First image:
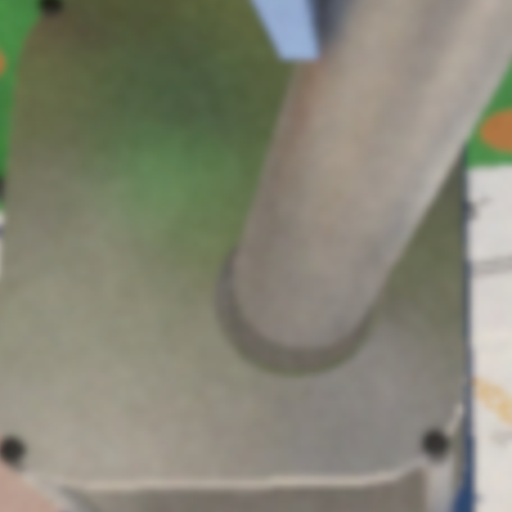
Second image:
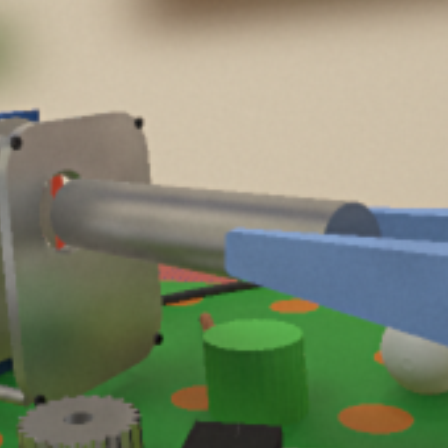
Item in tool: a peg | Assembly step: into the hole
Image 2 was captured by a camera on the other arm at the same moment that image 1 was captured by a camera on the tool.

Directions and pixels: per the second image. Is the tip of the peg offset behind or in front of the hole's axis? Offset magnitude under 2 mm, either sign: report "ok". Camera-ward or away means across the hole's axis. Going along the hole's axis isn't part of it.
ok
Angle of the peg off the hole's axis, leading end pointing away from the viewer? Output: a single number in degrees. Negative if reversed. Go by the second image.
14.8
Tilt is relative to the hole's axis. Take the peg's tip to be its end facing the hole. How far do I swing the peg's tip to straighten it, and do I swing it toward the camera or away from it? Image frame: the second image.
14.8°, toward the camera
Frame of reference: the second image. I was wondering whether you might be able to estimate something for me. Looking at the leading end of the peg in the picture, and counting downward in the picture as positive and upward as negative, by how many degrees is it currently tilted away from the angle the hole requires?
-3.5°
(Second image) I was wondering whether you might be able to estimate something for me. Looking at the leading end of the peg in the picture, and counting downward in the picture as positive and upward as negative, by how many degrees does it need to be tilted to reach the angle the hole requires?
+3.5°
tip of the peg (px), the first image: [302, 282]
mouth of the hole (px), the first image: [299, 295]
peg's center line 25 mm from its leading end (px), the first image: [328, 222]
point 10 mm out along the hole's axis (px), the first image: [292, 273]
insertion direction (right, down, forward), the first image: [0.03, 0.33, 0.94]
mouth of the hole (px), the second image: [67, 211]
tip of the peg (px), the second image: [78, 212]
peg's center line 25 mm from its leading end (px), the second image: [124, 219]
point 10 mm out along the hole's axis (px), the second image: [89, 212]
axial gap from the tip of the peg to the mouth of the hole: 0.0064 m
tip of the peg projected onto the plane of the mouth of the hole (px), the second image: [64, 212]
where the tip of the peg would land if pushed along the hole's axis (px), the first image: [306, 295]
